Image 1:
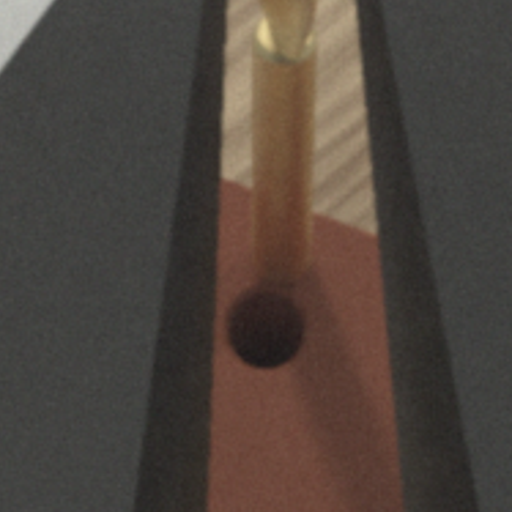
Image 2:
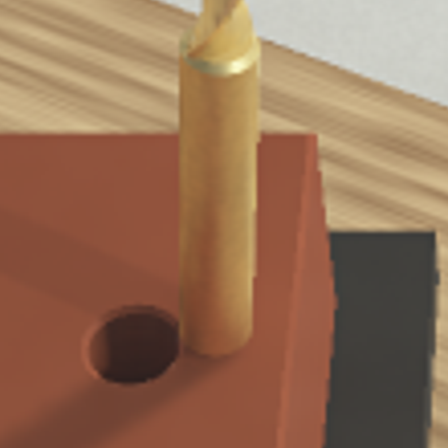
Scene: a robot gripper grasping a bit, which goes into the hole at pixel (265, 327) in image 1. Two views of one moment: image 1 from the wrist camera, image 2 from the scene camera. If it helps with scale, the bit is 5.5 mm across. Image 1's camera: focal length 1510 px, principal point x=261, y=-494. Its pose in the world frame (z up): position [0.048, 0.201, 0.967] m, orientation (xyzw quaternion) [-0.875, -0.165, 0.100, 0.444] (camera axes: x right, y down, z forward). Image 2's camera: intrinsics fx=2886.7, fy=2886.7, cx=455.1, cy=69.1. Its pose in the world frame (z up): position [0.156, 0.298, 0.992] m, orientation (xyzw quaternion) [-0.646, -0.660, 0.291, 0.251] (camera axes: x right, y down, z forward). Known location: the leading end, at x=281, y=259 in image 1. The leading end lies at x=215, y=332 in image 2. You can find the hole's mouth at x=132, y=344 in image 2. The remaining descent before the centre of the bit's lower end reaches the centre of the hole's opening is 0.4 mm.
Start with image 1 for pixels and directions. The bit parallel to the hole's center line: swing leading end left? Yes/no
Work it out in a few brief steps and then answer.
Leading end at x=281, y=259
30 mm back along its center line: x=285, y=35
If it were straight, that would be at x=273, y=69
The difference has a component of 13.0 px right
At about 12.1 px/mm, that's 13.0 / 12.1 = 1.1 mm
Its rear end leans asin(1.1 / 30) = 2° that way, so its leading end points left
Answer: No
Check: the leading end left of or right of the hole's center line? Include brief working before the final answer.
Leading end at x=281, y=259, hole at x=265, y=327
Gap along the axis ≈ 0.4 mm
Pushed straight in, it lands at x=281, y=261
Its miss has a component of 19.1 px right
Scale that way ≈ 10.88 px/mm
Offset = 19.1 / 10.88 = 1.8 mm
Answer: Right
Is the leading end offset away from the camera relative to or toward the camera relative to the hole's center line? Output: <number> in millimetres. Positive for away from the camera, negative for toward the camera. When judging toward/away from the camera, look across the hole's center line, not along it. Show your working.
Image 1: leading end at x=281, y=259, hole at x=265, y=327
Image 2: leading end at x=215, y=332, hole at x=132, y=344
Let g be the gap along the axis, d the offset away from image 1's camera, and s the offset to the right in image 1
s ≈ 1.8 mm
In image 1 it looks 5.5 mm out along the axis: 0.43 g + 0.9 d - 0.01 s = 5.5
In image 2 it looks -0.3 mm out along the axis: 0.65 g + 0.12 d - 0.75 s = -0.3
Solving: g = 0.5 mm, d = 5.9 mm
Answer: +5.9
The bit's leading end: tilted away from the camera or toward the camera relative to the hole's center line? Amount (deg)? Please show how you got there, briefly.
Leading end at x=281, y=259
30 mm back along its center line: x=285, y=35
If it were straight, that would be at x=273, y=69
The difference has a component of 34.3 px away from the camera
At about 10.63 px/mm, that's 34.3 / 10.63 = 3.2 mm
Its rear end leans asin(3.2 / 30) = 6° that way, so its leading end points toward the camera
Answer: Toward, 6°
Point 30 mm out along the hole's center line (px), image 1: x=255, y=140
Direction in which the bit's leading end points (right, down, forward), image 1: [0.00, 0.87, 0.49]
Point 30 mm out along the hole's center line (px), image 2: x=77, y=58
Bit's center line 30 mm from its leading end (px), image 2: x=219, y=43
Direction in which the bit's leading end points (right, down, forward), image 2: [-0.07, 0.71, 0.70]
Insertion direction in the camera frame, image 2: [0.04, 0.71, 0.71]
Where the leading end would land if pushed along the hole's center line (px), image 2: x=215, y=335
